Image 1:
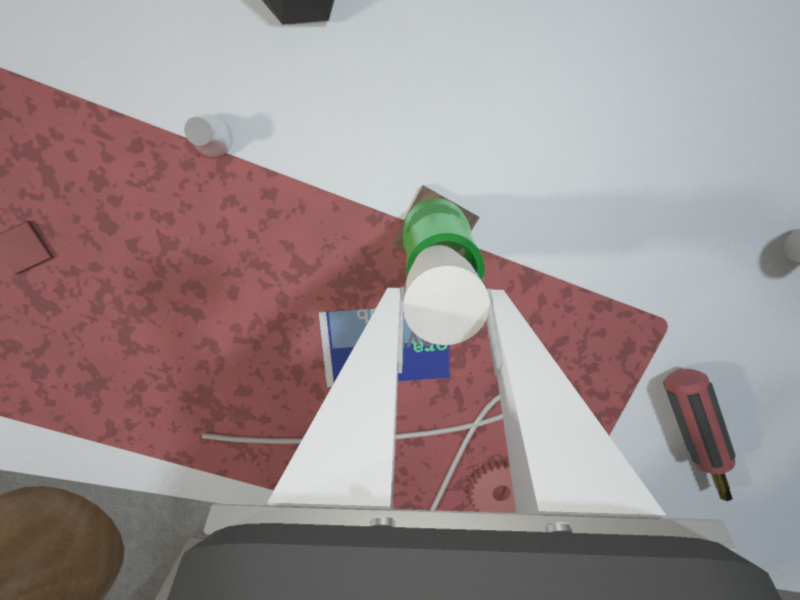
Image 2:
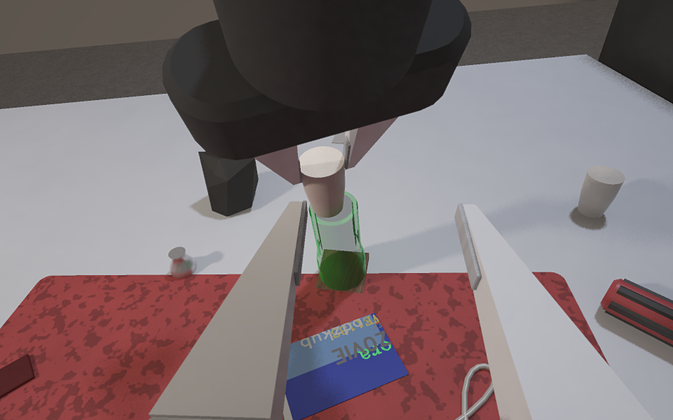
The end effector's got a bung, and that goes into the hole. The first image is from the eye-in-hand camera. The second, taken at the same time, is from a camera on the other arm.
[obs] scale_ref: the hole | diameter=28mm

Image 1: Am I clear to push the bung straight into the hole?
No. Shift the bung 3 mm right and 2 mm away from the camera. Then guide it straight in.
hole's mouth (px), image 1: (445,271)
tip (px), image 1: (438,269)
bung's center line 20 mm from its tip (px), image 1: (441,284)
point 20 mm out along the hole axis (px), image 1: (449,288)
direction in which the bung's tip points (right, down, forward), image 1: [0.02, -0.37, 0.93]
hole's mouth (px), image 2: (333,206)
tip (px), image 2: (327,206)
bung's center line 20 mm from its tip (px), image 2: (324,186)
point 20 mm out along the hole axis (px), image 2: (330,186)
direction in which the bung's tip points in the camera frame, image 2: [0.09, 0.67, 0.74]
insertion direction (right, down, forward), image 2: [0.09, 0.66, 0.74]
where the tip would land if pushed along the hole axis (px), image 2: (328,206)
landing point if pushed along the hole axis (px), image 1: (437,268)
